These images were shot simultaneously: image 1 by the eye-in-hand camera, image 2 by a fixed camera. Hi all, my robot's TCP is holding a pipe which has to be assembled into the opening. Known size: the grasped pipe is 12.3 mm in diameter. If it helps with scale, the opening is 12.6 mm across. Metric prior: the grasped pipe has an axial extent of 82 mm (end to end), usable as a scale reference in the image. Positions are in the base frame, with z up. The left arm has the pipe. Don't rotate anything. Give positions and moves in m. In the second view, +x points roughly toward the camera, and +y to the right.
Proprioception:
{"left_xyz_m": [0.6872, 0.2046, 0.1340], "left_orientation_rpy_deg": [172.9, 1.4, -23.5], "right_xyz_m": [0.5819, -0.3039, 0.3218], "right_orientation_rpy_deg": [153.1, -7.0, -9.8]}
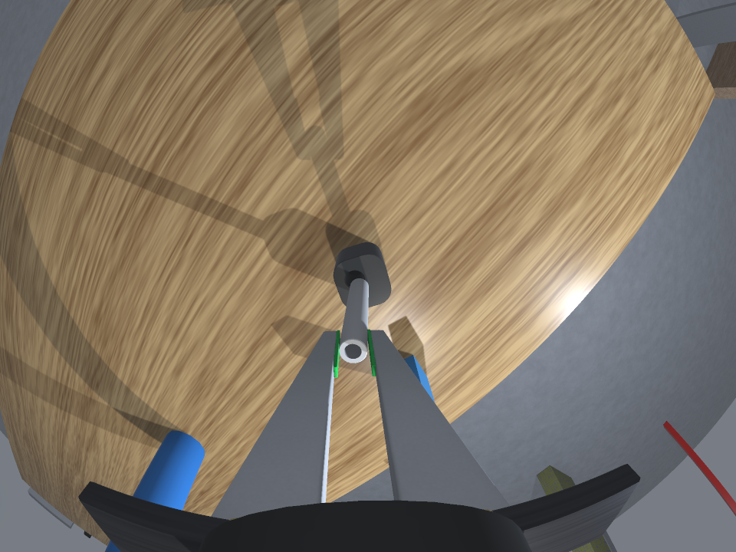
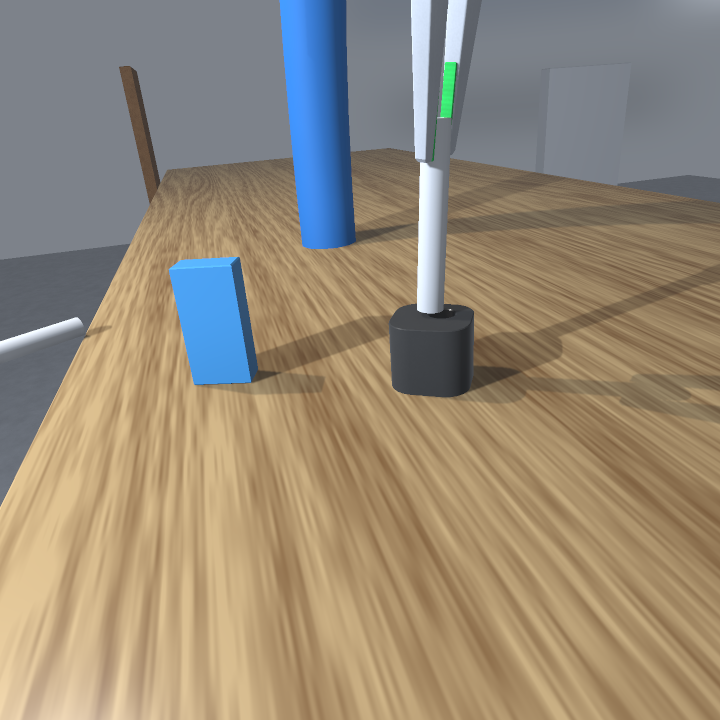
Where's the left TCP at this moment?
[0.6872, 0.2046, 0.1340]
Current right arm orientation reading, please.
[153.1, -7.0, -9.8]
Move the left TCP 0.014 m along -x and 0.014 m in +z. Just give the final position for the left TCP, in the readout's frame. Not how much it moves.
[0.6732, 0.2046, 0.1480]
